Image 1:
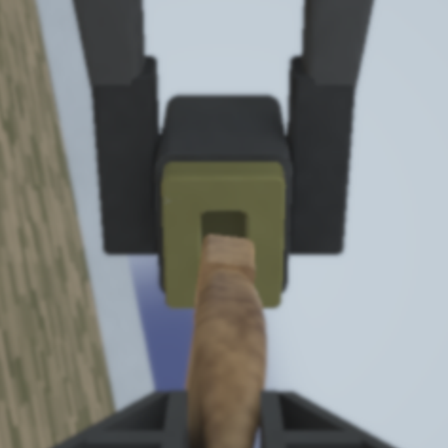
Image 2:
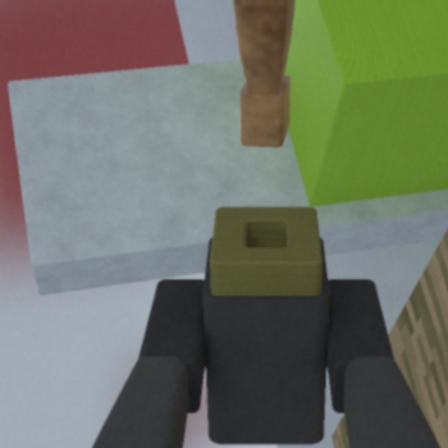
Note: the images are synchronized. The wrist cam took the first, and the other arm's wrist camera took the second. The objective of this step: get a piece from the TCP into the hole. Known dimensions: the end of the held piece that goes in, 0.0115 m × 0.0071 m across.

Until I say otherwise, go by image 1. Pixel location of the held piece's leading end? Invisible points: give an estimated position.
[223, 271]
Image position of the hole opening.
[223, 246]
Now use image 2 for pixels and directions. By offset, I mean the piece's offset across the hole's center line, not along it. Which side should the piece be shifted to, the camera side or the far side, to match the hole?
The far side, 6.3 mm.
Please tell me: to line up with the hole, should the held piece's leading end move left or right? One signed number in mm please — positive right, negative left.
0.1
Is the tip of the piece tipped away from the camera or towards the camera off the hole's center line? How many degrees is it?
0°
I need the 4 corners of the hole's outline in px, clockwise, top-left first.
[246, 219], [285, 219], [287, 246], [245, 246]
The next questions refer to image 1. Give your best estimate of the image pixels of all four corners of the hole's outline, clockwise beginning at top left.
[200, 212], [246, 212], [245, 278], [200, 278]
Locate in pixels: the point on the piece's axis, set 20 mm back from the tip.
[223, 348]
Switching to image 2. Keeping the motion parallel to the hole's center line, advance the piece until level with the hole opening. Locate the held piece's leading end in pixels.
[265, 247]
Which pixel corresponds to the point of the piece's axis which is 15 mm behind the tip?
[265, 45]
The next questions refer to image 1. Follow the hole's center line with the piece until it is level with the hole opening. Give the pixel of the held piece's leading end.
[223, 210]
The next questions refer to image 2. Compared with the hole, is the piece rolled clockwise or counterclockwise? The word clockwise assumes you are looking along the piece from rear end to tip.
clockwise
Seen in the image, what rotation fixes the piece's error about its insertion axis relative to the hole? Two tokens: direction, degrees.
anticlockwise 8
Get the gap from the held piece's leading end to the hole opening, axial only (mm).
20.9
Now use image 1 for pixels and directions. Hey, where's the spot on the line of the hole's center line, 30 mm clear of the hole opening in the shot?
[223, 344]
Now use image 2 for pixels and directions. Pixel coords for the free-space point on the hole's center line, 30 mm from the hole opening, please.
[266, 71]
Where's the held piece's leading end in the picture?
[265, 135]
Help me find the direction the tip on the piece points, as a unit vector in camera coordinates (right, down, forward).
[0.00, 0.86, 0.51]
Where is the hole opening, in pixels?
[266, 232]
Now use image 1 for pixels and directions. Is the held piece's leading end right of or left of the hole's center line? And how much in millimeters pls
0.1 mm right
